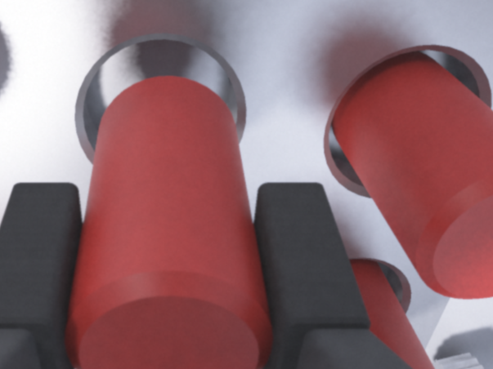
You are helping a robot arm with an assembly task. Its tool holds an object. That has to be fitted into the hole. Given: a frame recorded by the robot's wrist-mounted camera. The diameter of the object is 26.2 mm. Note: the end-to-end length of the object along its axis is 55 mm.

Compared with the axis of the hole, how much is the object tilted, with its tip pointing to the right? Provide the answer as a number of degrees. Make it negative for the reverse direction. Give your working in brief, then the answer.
Tip at (167, 137)
50 mm back along its center line: (168, 331)
If it were straight, that would be at (191, 316)
The difference has a component of 25.2 px to the left
At about 7.8 px/mm, that's 25.2 / 7.8 = 3.2 mm
Its back end leans asin(3.2 / 50) = 4° that way, so its tip points to the right
Answer: +4
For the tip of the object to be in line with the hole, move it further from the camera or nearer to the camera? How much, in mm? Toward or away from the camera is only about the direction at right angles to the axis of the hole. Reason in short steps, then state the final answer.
Tip at (167, 137), hole at (161, 121)
Gap along the axis ≈ 9.6 mm
Pushed straight in, it lands at (164, 115)
Its miss has a component of 5.2 px nearer to the camera
Scale that way ≈ 4.57 px/mm
Offset = 5.2 / 4.57 = 1.1 mm
Answer: 1.1 mm further
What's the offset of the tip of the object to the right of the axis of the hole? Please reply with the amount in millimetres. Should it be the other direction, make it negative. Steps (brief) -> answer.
Tip at (167, 137), hole at (161, 121)
Gap along the axis ≈ 9.6 mm
Pushed straight in, it lands at (164, 115)
Its miss has a component of 4.3 px to the right
Scale that way ≈ 4.89 px/mm
Offset = 4.3 / 4.89 = 0.9 mm
Answer: +0.9
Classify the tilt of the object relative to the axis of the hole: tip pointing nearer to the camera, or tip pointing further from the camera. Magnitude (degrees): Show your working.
If it were straight, the object would be seen about 27° from end-on
It's seen about 29° from end-on
Its back end leans 29 - 27 = 2° further from the camera, so its tip points nearer to the camera
Answer: 2° nearer
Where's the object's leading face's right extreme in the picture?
(225, 131)
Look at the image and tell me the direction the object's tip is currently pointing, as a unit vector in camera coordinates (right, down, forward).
[0.00, -0.68, 0.74]
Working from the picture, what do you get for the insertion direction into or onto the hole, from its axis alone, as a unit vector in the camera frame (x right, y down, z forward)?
[-0.06, -0.63, 0.77]
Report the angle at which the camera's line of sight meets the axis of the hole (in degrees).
25
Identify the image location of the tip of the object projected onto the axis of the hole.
(163, 143)
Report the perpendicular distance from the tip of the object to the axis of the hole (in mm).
1.4
